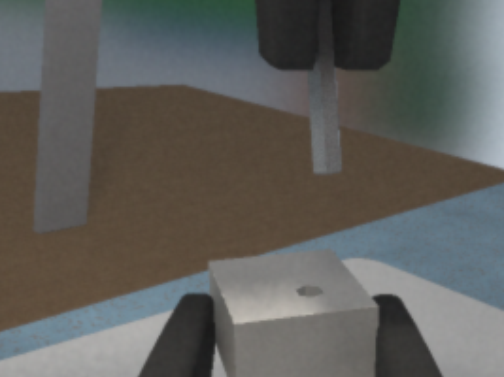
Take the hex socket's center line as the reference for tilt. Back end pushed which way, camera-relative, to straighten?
Toward the camera.

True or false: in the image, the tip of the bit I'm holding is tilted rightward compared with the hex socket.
True

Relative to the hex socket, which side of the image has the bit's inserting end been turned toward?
Right

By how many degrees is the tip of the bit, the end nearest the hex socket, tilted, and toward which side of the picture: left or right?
3° to the right

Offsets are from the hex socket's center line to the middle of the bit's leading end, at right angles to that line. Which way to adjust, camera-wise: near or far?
Far.

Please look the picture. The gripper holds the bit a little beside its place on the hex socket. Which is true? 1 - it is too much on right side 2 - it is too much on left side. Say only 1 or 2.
1

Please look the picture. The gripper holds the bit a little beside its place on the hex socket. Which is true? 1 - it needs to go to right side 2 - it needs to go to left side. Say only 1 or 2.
2
